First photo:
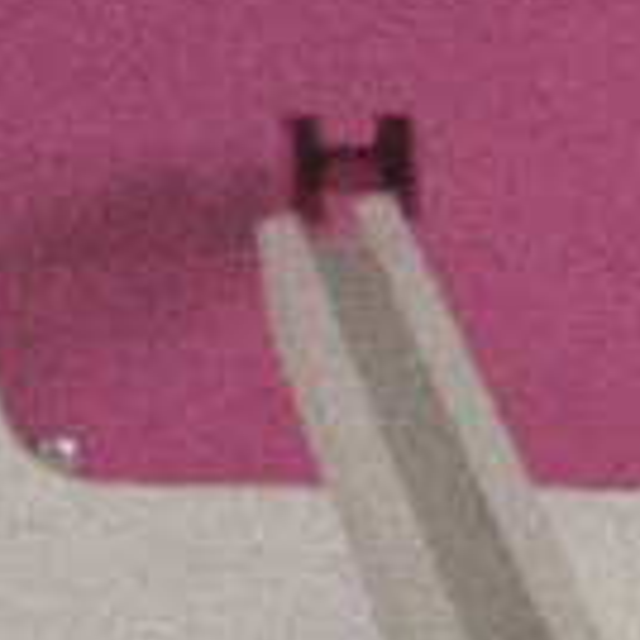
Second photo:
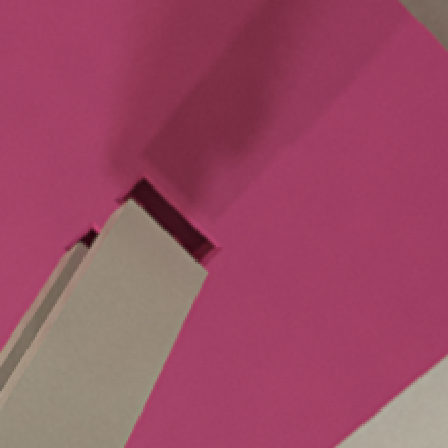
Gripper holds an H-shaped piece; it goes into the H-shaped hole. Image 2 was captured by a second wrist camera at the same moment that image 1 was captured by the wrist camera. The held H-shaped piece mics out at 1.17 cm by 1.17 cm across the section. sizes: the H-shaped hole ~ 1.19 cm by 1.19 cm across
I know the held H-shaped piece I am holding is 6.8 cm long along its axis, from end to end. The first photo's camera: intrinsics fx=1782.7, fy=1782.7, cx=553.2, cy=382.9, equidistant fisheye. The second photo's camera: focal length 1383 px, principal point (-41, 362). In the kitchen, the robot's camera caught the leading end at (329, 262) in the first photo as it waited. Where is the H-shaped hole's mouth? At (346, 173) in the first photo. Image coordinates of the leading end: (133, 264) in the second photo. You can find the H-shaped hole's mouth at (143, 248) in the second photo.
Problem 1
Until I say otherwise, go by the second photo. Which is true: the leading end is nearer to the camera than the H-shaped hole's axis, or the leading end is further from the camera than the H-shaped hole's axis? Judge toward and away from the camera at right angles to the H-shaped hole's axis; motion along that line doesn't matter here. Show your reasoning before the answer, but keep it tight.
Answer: The second photo: leading end at (133, 264), H-shaped hole at (143, 248)
The first photo: leading end at (329, 262), H-shaped hole at (346, 173)
Let g be the gap along the axis, d the offset away from the second photo's camera, and s the offset to the right in the second photo
s ≈ -0.9 mm
In the second photo it looks 1.9 mm out along the axis: 0.28 g + 0.96 d + 0.01 s = 1.9
In the first photo it looks 7.8 mm out along the axis: 0.57 g - 0.65 d - 0.5 s = 7.8
Solving: g = 11.4 mm, d = -1.3 mm
Answer: nearer
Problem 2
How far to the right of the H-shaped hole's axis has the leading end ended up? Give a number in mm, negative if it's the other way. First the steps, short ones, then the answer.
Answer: Leading end at (133, 264), H-shaped hole at (143, 248)
Gap along the axis ≈ 11.4 mm
Pushed straight in, it lands at (136, 237)
Its miss has a component of 7.9 px to the left
Scale that way ≈ 8.55 px/mm
Offset = 7.9 / 8.55 = 0.9 mm
Answer: -0.9
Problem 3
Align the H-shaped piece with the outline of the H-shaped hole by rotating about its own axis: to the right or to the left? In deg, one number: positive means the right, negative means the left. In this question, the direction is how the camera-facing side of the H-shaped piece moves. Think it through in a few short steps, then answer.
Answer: Across its leading end, its midline runs from (95, 228) to (171, 300)
Matched to the H-shaped hole, that would run from (95, 228) to (171, 300)
So it's rolled about 0°
Answer: 0
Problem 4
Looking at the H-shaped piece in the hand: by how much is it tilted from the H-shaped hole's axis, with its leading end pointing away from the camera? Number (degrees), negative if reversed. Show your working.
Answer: Leading end at (133, 264)
30 mm back along its center line: (44, 422)
If it were straight, that would be at (123, 360)
The difference has a component of 76.4 px further from the camera
At about 10.03 px/mm, that's 76.4 / 10.03 = 7.6 mm
Its rear end leans asin(7.6 / 30) = 15° that way, so its leading end points nearer to the camera
Answer: -15
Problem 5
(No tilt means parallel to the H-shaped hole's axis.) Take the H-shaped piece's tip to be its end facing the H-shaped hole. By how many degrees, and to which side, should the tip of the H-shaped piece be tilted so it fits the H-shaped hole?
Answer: 13° to the left
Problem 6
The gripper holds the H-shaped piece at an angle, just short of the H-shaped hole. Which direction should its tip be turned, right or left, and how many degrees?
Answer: Left, 13 degrees
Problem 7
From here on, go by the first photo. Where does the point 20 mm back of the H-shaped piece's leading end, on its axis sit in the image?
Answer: (390, 411)
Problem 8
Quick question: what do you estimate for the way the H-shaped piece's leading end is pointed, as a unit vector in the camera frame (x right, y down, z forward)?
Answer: [-0.33, -0.63, 0.71]
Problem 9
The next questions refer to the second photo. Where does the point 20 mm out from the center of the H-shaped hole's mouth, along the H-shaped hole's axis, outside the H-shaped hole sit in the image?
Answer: (138, 301)
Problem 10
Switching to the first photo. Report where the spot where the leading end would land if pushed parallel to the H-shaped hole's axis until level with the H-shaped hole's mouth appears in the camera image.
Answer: (343, 187)
